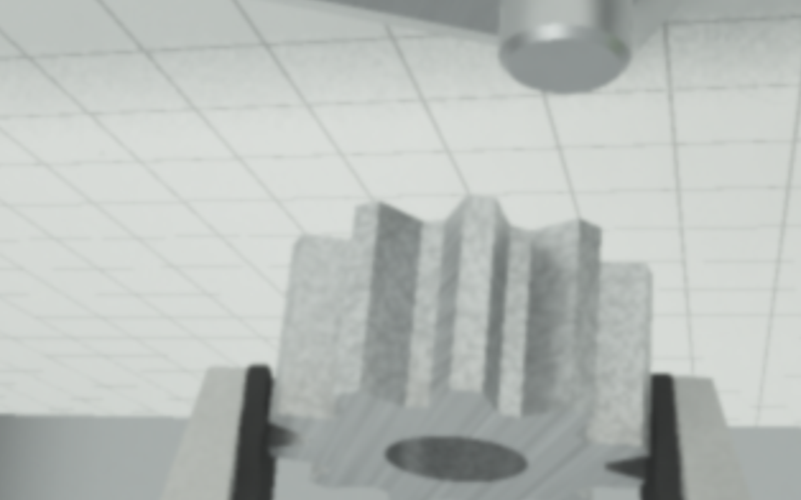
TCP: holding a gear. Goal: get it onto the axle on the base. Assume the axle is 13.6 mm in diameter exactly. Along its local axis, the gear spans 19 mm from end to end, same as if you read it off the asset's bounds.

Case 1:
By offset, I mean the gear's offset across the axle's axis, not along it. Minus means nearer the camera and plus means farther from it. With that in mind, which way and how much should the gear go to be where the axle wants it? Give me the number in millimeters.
-7.1 mm

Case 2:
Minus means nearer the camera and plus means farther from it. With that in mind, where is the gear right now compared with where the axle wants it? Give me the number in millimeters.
+7.1 mm

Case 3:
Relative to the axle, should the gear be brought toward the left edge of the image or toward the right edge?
It should be brought toward the right edge.

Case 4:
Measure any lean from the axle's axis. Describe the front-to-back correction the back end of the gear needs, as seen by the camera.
Leaning away from the camera
